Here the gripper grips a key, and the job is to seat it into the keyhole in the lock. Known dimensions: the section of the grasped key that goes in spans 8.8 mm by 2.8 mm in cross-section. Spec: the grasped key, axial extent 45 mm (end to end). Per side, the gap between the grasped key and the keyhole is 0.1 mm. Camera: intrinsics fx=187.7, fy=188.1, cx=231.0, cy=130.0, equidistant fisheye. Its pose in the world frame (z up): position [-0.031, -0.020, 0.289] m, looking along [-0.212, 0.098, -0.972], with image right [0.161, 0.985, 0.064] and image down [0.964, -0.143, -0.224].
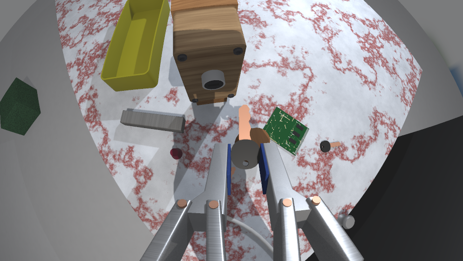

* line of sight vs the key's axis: 75°
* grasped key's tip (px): (244, 105)
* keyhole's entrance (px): (213, 84)
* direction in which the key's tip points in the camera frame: [-0.01, -0.99, 0.13]
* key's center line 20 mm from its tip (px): (245, 133)
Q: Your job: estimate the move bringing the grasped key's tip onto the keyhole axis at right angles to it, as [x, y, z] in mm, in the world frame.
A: [-0.1, -19.5, -4.4]
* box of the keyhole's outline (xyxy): [207, 83, 219, 86]
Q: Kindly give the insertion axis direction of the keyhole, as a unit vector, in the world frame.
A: [-1.00, 0.00, 0.00]
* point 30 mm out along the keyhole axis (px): (219, 122)
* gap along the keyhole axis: 21 mm
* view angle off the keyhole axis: 63°
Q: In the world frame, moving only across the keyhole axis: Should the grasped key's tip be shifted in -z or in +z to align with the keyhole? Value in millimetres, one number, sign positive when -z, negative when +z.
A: +4
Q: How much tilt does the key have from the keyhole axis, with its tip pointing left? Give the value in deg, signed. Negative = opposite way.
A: -9
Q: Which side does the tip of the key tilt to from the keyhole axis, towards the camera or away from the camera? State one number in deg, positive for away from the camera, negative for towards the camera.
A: -5
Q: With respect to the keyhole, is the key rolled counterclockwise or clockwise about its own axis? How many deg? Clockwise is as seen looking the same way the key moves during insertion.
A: Can't tell exactly from this view: somewhere between 16° clockwise and 22° counterclockwise. I'd look again from closer, or from another side.
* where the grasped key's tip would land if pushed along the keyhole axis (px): (239, 79)
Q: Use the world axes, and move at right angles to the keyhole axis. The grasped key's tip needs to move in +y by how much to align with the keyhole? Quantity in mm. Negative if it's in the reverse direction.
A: -20
